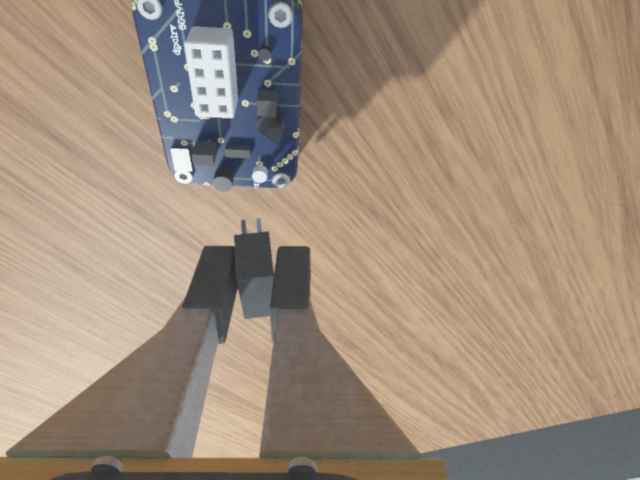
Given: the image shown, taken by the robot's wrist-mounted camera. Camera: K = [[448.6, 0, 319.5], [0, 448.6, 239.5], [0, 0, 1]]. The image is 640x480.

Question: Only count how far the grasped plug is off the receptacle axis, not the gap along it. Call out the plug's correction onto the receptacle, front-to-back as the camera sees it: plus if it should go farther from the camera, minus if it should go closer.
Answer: -51.5 mm

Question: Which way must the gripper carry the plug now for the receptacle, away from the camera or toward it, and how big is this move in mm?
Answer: Toward the camera, 51.5 mm.

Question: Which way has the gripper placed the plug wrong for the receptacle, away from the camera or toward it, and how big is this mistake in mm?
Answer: Away from the camera, 51.5 mm.

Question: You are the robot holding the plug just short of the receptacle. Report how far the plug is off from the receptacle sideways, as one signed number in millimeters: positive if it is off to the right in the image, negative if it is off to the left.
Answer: +21.4 mm

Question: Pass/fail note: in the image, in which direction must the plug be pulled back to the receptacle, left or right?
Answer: Left

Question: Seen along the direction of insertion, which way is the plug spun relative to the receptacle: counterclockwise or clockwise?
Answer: It's spun counterclockwise.

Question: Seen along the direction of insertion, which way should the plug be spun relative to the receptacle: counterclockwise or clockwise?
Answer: It should be spun clockwise.

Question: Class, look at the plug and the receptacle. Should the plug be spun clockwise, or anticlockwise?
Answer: clockwise

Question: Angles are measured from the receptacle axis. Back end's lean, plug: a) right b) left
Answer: a

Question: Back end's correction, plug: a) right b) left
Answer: b

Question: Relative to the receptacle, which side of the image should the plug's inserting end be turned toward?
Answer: Right
